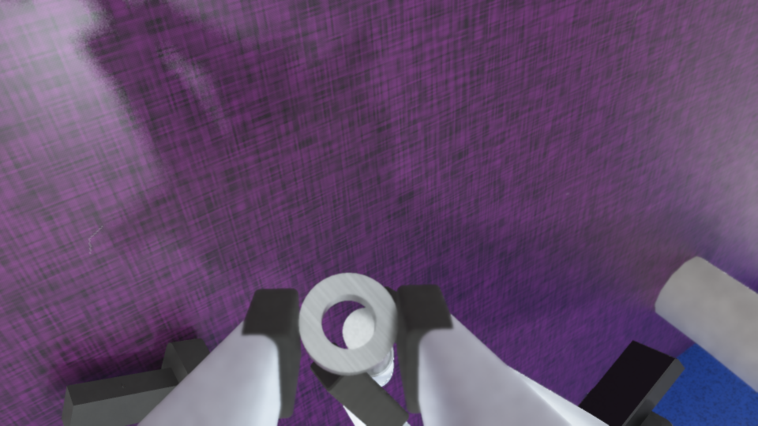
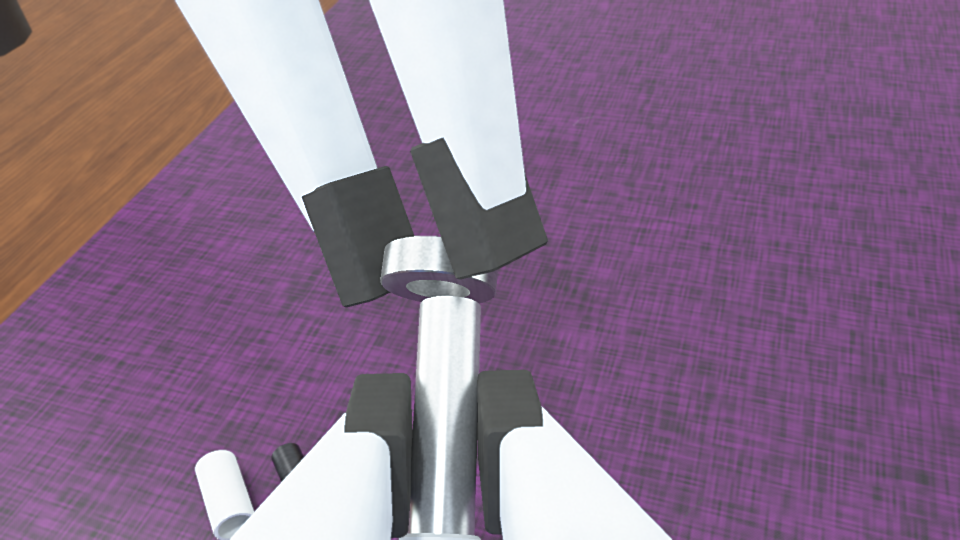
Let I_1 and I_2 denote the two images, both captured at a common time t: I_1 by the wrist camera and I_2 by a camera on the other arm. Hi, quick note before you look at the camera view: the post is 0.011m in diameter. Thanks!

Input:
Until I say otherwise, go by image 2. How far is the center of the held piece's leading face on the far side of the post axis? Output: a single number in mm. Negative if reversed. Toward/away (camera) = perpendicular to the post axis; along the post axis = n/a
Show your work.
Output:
Leading end at (438, 289), post at (450, 306)
Gap along the axis ≈ 4.3 mm
Pushed straight on, it lands at (437, 311)
Its miss has a component of 5.7 px away from the camera
Scale that way ≈ 1.76 px/mm
Offset = 5.7 / 1.76 = 3.2 mm
So: +3.2
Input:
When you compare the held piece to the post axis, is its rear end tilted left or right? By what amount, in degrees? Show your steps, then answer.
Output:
Leading end at (438, 289)
10 mm back along its center line: (443, 239)
If it were straight, that would be at (440, 240)
The difference has a component of 3.1 px right
At about 5.25 px/mm, that's 3.1 / 5.25 = 0.6 mm
Its rear end leans asin(0.6 / 10) = 3° that way, so its leading end points left
So: right, 3 deg
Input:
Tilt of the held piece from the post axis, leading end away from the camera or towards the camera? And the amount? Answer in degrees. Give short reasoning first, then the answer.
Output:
Leading end at (438, 289)
10 mm back along its center line: (443, 239)
If it were straight, that would be at (440, 240)
The difference has a component of 1.5 px towards the camera
At about 2.11 px/mm, that's 1.5 / 2.11 = 0.7 mm
Its rear end leans asin(0.7 / 10) = 4° that way, so its leading end points away from the camera
So: away, 4 deg
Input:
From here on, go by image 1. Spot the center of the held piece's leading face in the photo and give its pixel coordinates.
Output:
(348, 326)
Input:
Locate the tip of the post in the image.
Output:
(366, 331)
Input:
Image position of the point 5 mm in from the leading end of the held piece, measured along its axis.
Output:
(348, 322)
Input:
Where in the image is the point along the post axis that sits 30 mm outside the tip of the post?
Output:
(361, 304)
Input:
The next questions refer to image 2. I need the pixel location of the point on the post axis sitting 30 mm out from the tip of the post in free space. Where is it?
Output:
(456, 160)
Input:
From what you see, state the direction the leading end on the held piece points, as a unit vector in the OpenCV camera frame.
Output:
[-0.09, 0.95, -0.31]
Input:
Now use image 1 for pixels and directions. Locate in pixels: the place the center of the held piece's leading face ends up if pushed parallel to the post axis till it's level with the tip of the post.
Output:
(349, 329)
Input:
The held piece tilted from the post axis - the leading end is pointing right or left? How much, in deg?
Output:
left, 5 deg
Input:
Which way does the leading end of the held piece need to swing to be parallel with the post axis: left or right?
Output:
right
